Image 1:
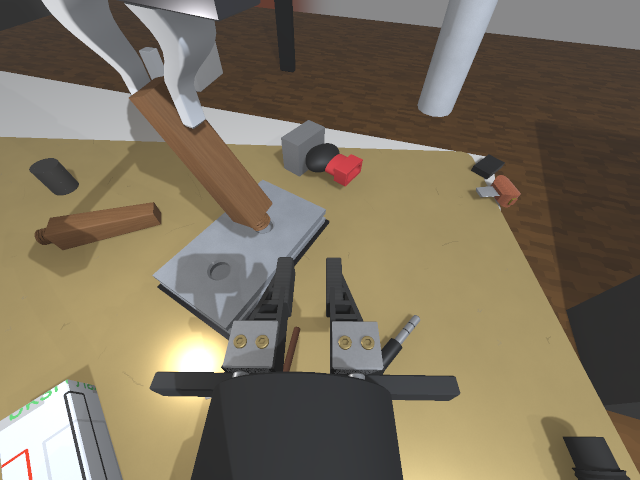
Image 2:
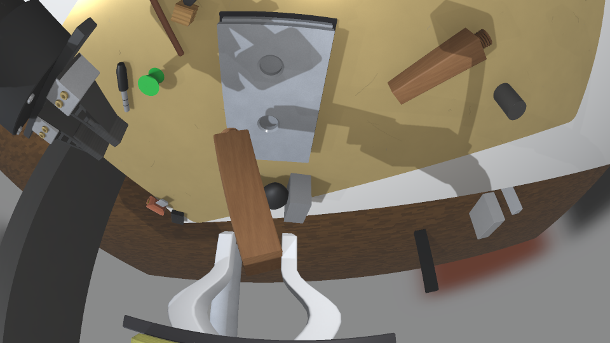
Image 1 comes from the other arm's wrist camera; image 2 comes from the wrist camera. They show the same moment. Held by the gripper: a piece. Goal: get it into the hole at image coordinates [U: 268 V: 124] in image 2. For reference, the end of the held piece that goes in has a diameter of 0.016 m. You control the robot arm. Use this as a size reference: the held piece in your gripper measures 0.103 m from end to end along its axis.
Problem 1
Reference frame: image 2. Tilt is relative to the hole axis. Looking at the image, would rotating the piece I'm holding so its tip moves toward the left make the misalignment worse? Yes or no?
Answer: Yes
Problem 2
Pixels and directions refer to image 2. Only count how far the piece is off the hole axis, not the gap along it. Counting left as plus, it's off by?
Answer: 28.4 mm
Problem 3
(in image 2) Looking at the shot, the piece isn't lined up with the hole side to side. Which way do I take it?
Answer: Right
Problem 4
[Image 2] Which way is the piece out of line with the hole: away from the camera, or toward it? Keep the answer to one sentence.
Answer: It is out of line toward the camera.
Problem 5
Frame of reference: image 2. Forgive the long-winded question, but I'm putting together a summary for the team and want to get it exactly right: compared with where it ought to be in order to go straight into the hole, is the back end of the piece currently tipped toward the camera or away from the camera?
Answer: Toward
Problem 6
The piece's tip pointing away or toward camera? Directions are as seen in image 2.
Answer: away
